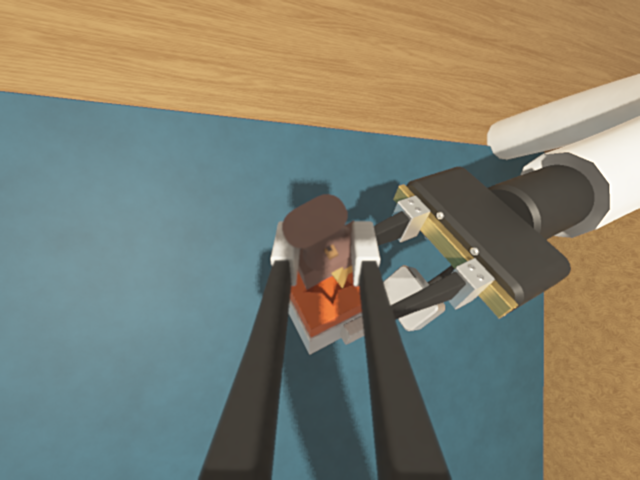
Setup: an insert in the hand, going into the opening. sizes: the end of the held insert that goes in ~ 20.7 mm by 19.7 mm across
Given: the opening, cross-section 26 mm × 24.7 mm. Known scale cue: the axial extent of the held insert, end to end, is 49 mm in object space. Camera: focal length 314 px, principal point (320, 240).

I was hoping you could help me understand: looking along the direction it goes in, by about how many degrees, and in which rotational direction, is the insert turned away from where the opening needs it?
4° clockwise
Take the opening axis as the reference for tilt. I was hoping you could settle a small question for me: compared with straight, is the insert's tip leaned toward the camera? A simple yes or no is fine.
No
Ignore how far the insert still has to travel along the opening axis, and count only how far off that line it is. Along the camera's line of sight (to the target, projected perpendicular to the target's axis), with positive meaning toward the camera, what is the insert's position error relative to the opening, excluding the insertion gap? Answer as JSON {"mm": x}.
{"mm": 5.5}
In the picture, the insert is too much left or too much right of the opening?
Too much right
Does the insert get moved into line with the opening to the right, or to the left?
left
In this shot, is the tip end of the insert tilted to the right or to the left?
It's tilted to the right.
